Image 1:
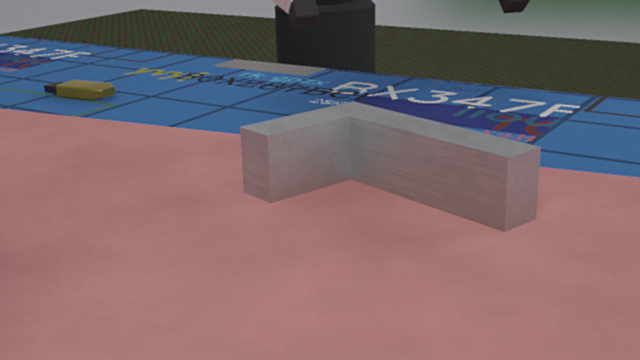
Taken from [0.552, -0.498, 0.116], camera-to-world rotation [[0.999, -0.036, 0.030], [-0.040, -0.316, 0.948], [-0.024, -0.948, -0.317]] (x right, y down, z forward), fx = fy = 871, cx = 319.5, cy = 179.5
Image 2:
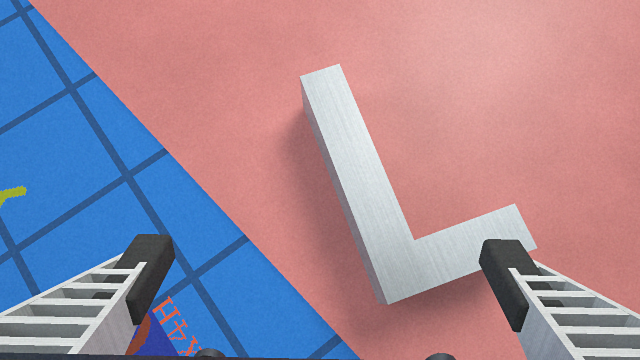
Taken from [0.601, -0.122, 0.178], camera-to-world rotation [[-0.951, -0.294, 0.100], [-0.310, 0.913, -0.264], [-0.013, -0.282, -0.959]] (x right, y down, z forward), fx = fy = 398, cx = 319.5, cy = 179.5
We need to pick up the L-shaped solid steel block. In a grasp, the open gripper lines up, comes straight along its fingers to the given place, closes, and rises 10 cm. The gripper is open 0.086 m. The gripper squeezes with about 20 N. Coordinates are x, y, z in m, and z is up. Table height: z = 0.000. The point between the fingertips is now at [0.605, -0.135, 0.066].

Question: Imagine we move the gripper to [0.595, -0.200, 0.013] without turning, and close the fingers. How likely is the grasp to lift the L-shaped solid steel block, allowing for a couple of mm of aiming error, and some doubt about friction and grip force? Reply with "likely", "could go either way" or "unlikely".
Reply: likely
